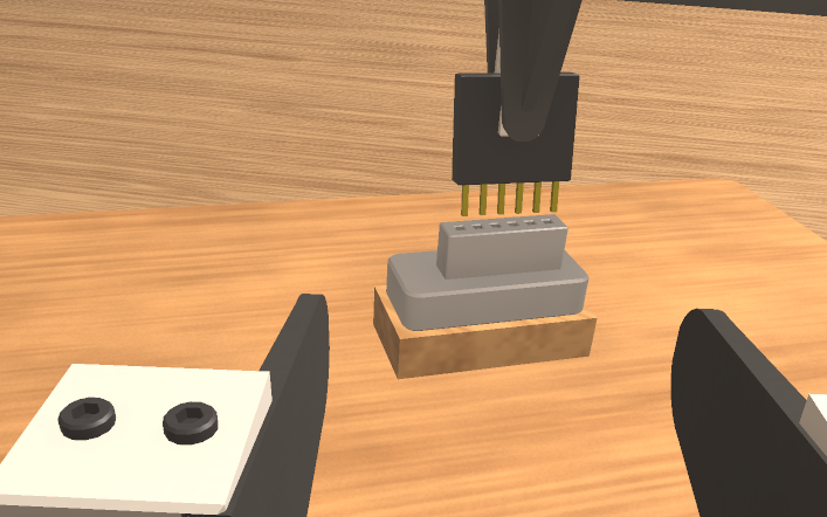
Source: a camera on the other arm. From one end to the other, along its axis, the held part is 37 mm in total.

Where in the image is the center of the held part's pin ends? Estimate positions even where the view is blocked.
(509, 213)
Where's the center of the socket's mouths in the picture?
(504, 224)
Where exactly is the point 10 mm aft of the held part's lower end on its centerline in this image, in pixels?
(511, 177)
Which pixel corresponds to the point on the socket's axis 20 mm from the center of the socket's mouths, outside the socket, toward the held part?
(513, 153)
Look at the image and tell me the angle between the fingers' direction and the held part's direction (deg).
10
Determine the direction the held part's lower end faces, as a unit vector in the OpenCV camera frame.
[-0.01, 0.92, 0.38]
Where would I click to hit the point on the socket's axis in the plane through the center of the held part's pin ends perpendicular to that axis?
(505, 219)
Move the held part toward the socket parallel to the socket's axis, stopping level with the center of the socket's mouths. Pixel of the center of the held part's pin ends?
(508, 218)
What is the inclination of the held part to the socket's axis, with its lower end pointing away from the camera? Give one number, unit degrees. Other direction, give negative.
-9
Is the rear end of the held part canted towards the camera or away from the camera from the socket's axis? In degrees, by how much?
9 degrees away
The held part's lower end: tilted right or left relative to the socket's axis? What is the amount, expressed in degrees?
4 degrees right
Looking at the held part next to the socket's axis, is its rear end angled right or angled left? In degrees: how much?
4 degrees left
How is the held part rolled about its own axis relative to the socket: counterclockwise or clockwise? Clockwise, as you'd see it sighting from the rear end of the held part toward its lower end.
clockwise
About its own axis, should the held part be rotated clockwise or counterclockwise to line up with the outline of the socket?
counterclockwise
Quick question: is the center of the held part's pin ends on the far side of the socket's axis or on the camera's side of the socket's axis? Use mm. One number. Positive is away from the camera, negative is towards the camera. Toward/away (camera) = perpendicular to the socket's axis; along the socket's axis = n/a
4.4
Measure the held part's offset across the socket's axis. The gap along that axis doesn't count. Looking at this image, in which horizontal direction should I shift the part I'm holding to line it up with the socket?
To the left.
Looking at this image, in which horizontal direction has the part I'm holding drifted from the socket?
To the right.
